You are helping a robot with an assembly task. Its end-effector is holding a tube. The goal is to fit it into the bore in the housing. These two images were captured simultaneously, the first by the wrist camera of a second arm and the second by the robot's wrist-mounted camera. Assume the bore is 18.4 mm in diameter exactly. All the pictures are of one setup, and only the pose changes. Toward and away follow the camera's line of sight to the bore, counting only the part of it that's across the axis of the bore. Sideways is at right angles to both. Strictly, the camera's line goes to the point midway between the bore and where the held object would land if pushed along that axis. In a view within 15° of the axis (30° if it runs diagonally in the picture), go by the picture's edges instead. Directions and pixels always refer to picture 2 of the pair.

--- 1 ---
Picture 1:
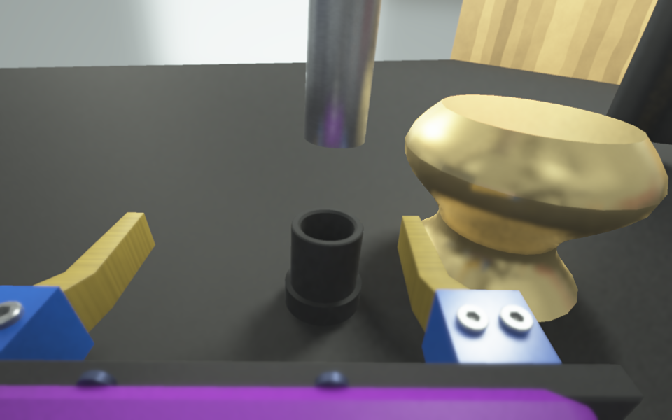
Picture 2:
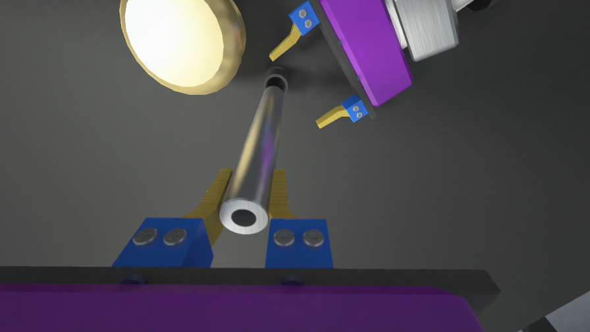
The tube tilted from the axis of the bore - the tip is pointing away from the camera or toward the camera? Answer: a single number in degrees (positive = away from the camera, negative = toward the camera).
0

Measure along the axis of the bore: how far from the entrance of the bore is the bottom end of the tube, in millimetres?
29.8 mm

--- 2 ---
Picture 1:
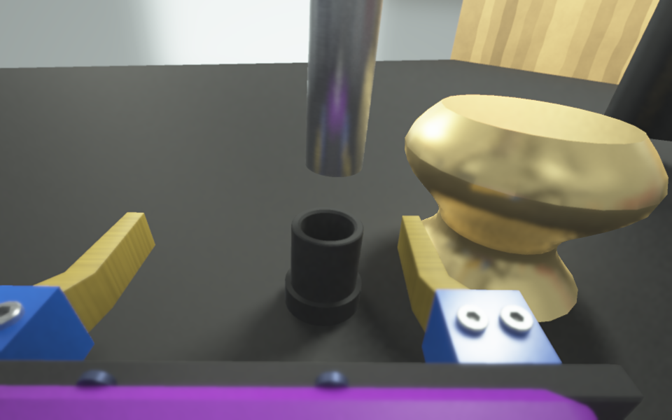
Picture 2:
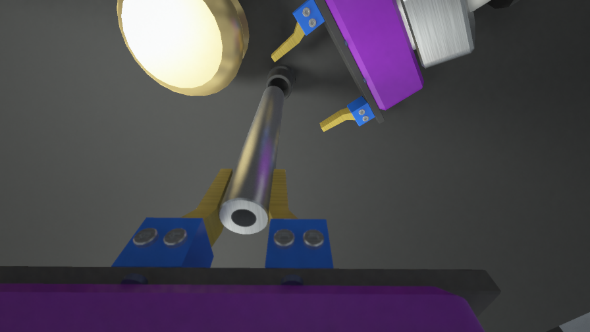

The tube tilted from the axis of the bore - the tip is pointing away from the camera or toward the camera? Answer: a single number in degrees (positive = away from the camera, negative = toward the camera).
2

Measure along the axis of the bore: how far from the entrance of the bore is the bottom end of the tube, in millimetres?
20.8 mm

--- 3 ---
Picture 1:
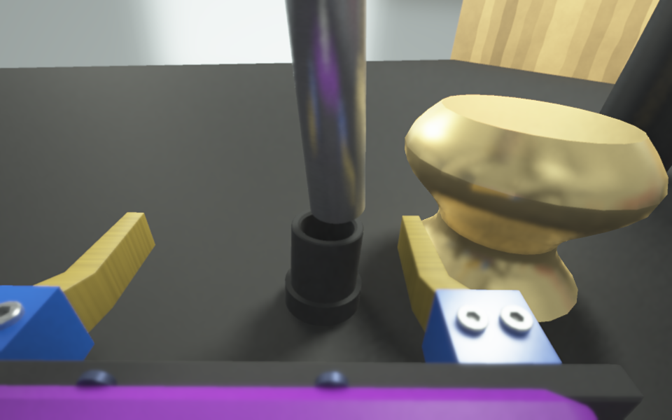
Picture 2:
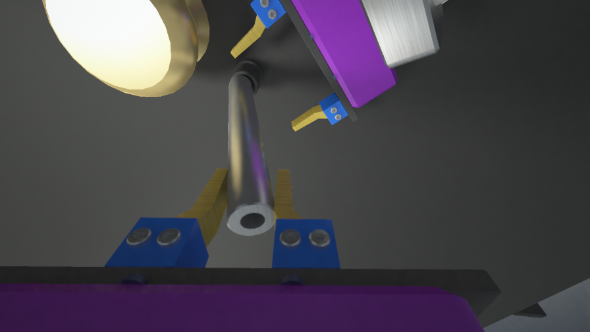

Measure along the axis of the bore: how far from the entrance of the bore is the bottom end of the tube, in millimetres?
7.7 mm

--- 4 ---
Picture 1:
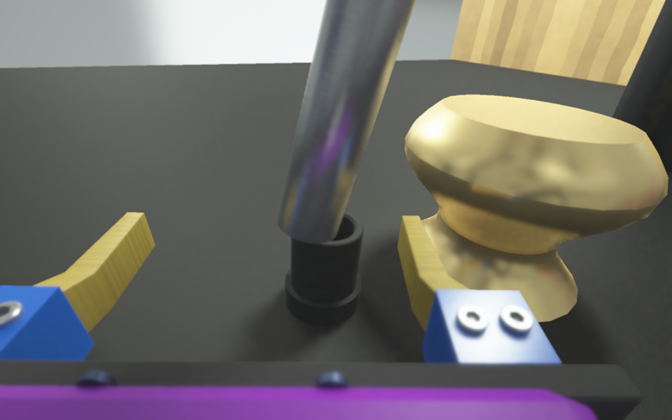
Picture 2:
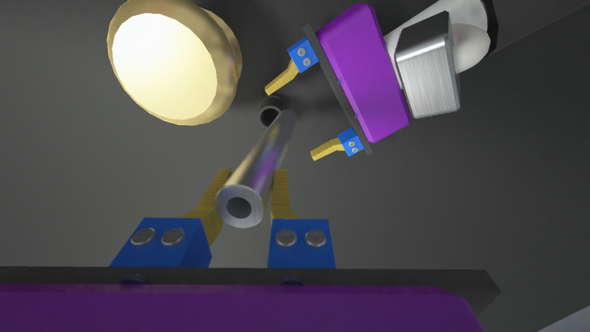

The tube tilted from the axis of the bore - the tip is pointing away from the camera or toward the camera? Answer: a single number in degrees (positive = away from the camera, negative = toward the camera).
9

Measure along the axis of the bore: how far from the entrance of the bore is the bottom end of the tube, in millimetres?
8.5 mm

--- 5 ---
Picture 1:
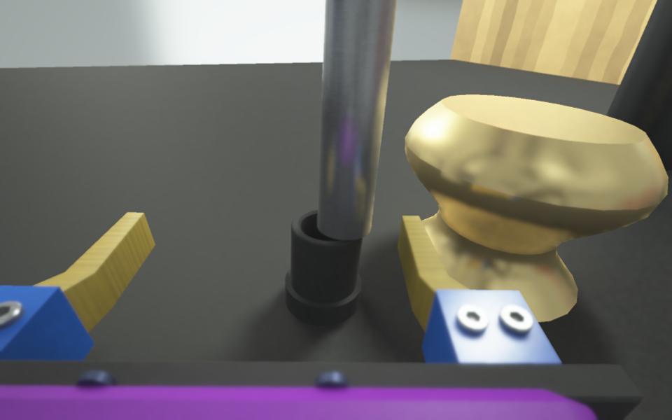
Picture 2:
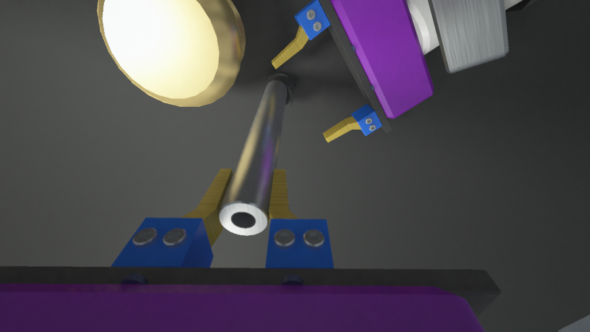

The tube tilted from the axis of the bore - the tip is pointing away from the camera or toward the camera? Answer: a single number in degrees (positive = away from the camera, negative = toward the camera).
-3

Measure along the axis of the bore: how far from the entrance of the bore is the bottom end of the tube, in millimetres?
0.6 mm
